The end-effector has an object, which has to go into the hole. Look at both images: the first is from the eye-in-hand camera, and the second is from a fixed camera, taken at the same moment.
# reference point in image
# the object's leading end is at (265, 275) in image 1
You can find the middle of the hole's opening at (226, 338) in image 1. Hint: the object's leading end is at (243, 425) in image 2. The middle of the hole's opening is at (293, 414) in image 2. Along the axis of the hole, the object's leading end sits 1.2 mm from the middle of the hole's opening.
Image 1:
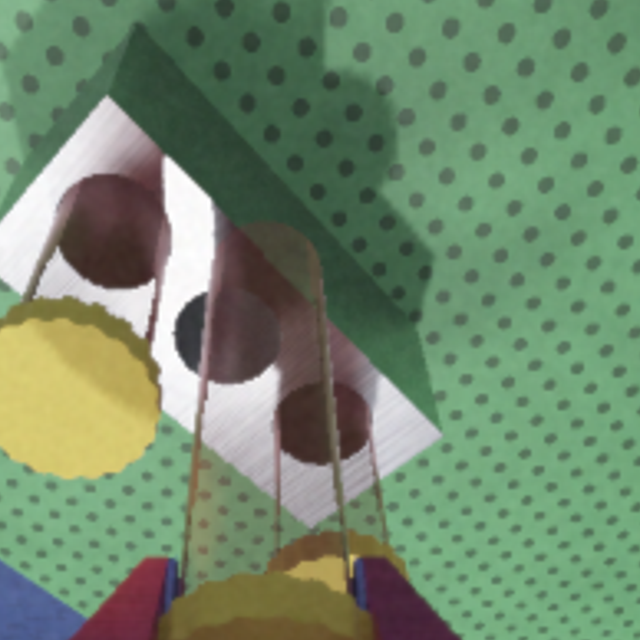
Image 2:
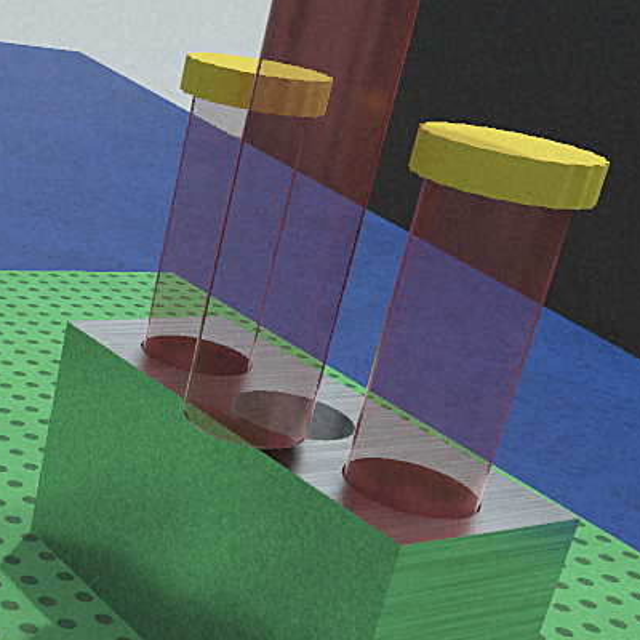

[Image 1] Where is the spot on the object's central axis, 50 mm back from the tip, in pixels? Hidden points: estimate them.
(265, 394)
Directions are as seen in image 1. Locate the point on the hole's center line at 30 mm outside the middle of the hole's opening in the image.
(222, 406)
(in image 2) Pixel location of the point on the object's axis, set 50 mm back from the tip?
(299, 189)
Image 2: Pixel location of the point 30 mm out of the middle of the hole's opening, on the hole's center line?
(326, 283)
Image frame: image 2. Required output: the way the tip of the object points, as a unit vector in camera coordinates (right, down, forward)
[-0.15, 0.92, 0.38]
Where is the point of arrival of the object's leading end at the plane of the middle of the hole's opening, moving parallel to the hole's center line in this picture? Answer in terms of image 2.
(242, 430)
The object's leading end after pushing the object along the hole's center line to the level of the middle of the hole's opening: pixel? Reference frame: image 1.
(265, 272)
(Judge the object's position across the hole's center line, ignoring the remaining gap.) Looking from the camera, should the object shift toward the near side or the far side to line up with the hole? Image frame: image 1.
Far side
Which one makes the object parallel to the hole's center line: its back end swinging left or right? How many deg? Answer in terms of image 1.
0 degrees
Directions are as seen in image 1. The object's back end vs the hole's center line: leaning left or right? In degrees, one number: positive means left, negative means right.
0
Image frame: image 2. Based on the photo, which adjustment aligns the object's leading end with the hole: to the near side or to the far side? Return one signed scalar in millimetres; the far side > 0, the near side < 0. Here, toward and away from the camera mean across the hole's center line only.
17.0
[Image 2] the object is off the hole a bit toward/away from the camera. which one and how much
toward, 17.0 mm
